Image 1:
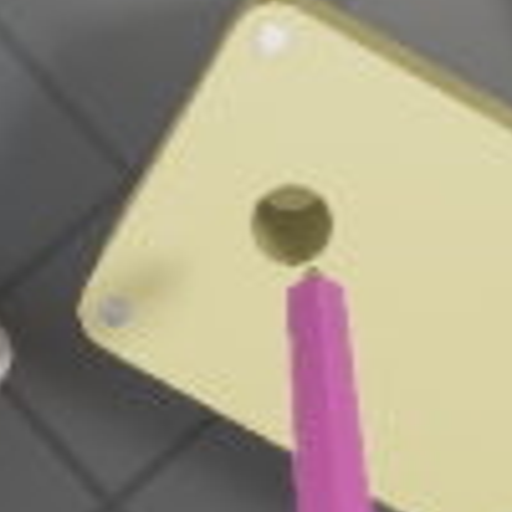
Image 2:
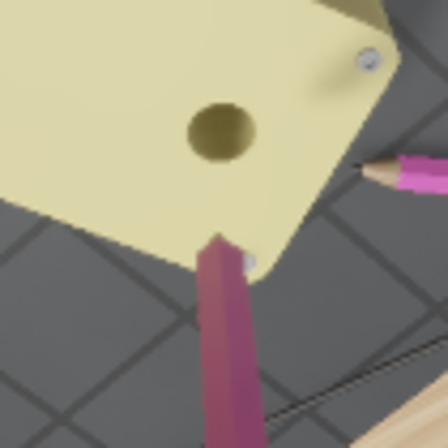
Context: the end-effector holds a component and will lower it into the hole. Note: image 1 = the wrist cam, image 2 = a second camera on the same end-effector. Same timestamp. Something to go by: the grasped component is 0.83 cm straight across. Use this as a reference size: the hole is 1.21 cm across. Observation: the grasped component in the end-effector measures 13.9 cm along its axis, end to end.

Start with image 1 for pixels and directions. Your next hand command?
Swing the component's rear end 12° up in the image, pivoting on its leading end. Move the component 3 mm left. Then slide it straight in.
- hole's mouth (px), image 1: (291, 225)
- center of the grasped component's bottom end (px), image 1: (312, 268)
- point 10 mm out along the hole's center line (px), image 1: (291, 239)
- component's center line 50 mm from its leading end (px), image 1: (329, 466)
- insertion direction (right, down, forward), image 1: [-0.04, -0.08, 1.00]
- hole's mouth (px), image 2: (221, 133)
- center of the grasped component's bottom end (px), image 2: (217, 234)
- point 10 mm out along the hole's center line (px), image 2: (225, 165)
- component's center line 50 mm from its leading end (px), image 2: (232, 400)
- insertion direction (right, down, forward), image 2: [-0.09, -0.47, 0.88]
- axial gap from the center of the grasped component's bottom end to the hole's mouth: 29 mm
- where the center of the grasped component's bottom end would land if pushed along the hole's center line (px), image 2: (206, 135)
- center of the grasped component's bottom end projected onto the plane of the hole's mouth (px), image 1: (309, 224)
